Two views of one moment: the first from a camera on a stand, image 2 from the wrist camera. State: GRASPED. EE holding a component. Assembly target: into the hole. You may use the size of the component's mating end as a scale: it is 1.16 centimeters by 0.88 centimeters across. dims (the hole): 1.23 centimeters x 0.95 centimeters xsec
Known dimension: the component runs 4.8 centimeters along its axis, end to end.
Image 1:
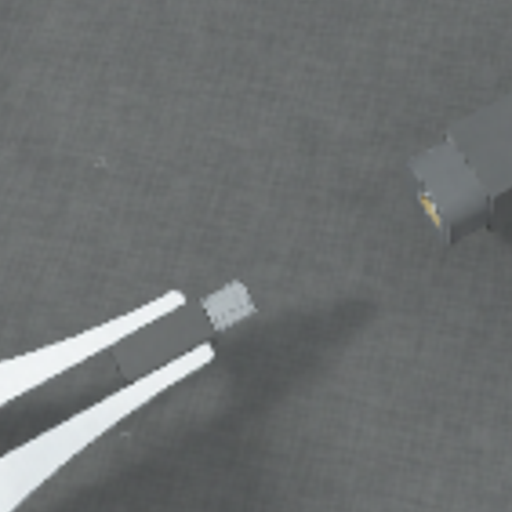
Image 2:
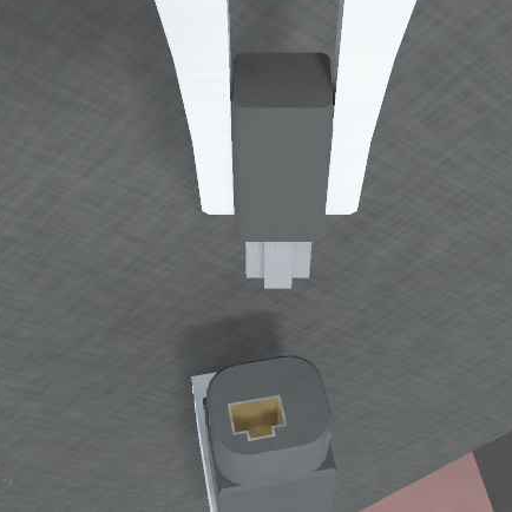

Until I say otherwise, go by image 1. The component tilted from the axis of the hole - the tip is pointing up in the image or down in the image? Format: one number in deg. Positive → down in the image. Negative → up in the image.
0.0
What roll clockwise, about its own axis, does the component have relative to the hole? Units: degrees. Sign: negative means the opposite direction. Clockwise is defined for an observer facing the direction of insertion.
10.9
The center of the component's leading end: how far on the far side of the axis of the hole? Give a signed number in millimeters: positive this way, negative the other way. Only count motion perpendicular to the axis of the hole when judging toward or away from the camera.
-1
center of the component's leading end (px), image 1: (247, 296)
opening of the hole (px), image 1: (430, 209)
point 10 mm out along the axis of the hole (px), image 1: (405, 223)
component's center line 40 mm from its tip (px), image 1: (139, 356)
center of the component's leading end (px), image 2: (277, 264)
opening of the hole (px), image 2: (257, 414)
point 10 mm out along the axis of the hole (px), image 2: (256, 396)
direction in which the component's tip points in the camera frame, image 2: [0.00, 0.63, 0.78]
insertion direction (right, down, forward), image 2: [0.00, 0.63, 0.78]
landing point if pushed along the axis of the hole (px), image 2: (273, 423)
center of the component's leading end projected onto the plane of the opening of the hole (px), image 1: (424, 198)
